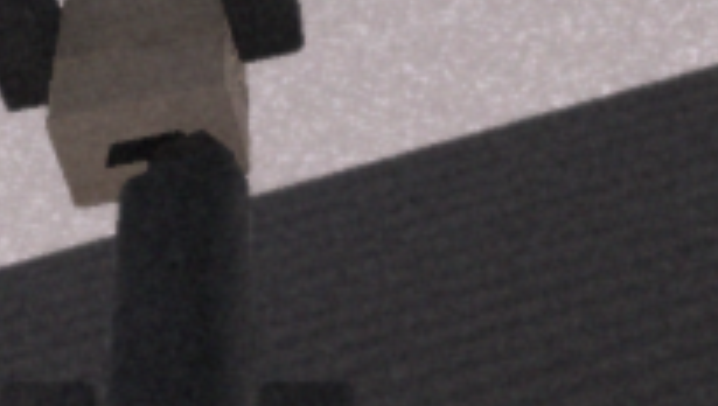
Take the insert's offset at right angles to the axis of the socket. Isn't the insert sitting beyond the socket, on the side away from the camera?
No

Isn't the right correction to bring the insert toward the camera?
No

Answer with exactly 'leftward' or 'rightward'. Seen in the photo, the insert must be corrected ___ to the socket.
leftward

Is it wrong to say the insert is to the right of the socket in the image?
No

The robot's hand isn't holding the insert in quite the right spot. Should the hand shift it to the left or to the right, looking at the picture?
It should shift it to the left.

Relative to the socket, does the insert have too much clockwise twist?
No.
